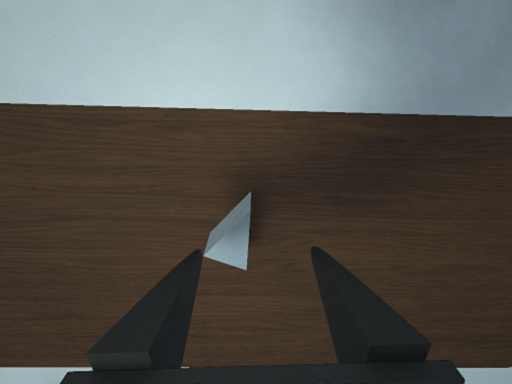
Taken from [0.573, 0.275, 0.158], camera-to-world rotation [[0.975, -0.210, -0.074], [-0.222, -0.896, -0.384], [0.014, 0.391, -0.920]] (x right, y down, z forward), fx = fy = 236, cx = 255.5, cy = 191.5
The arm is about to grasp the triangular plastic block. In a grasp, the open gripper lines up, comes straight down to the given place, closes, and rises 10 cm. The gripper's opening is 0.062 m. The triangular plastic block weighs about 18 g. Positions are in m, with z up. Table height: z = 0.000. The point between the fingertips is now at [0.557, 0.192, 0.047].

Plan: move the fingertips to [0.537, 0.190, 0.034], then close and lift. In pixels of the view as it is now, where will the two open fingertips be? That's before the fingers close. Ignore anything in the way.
[177, 249] and [276, 246]

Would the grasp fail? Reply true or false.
true
